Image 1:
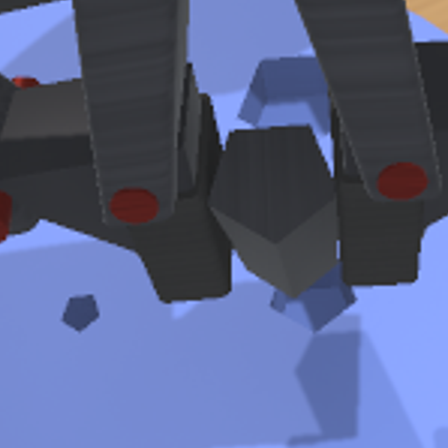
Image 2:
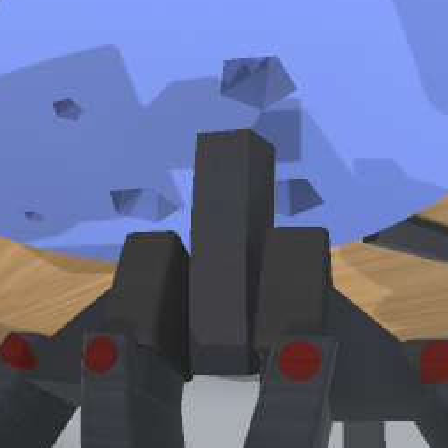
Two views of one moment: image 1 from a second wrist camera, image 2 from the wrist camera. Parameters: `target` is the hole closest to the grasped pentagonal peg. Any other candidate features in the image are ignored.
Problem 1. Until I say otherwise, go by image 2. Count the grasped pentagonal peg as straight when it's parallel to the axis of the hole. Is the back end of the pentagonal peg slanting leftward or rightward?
It slants rightward.

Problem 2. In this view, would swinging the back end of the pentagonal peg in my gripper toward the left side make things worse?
No

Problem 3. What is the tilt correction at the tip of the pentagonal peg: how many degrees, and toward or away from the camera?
14° away from the camera

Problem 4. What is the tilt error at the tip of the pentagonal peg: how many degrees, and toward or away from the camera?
14° toward the camera

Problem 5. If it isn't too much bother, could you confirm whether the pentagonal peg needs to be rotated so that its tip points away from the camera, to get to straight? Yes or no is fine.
Yes

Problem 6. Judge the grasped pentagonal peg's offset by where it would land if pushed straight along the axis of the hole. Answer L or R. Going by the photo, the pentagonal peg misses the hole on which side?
L
